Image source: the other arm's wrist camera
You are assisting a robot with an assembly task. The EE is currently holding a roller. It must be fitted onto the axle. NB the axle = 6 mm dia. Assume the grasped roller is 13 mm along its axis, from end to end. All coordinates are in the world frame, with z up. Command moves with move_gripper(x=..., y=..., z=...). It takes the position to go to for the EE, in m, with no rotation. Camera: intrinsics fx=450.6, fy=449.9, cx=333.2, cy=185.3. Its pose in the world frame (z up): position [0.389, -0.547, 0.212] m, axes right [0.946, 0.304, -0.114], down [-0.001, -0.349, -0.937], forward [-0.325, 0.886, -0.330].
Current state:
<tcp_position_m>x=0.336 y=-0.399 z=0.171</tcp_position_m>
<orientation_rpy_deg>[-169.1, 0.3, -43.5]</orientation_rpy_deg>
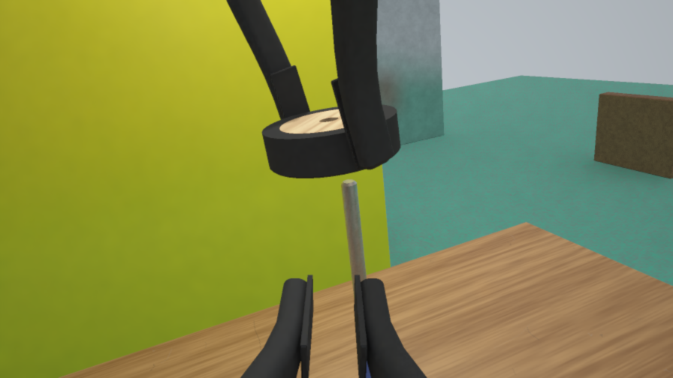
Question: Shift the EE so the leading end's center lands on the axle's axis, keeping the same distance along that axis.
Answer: move_gripper(x=0.339, y=-0.396, z=0.171)
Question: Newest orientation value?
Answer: [-169.1, 0.3, -43.5]
